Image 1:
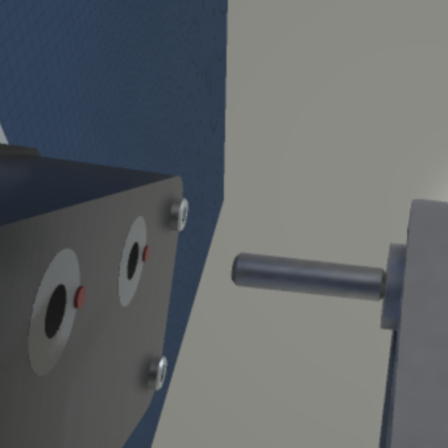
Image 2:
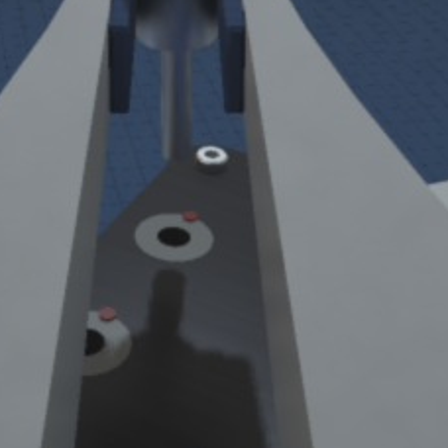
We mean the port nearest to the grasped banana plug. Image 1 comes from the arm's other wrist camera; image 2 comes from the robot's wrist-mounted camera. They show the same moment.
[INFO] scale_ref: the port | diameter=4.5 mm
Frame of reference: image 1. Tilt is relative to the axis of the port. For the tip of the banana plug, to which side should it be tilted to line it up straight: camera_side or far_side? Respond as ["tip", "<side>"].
["tip", "camera_side"]
